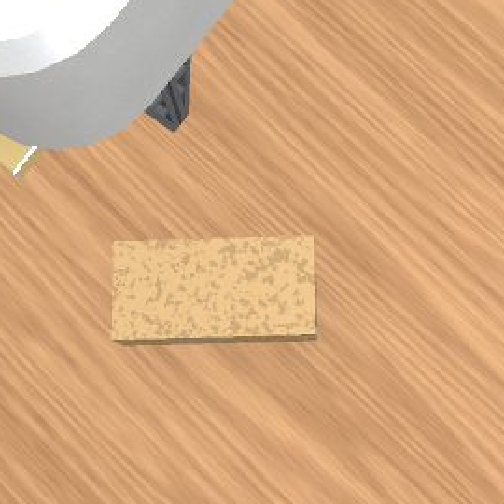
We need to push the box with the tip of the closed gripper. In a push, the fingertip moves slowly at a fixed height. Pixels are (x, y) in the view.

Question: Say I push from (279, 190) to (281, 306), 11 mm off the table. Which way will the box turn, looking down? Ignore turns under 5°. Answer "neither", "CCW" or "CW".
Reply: CW
